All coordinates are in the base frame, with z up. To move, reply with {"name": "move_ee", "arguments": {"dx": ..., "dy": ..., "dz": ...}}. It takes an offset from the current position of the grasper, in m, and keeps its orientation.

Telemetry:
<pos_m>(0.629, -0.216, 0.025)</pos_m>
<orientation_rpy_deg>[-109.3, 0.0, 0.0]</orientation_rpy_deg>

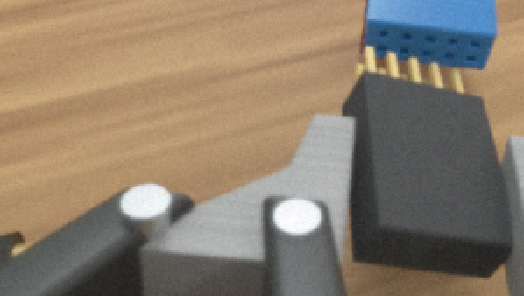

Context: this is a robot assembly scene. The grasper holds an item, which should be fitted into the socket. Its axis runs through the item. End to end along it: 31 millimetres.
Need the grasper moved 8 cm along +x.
{"name": "move_ee", "arguments": {"dx": 0.080, "dy": 0.000, "dz": 0.000}}
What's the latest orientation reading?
[-109.3, 0.0, 0.0]
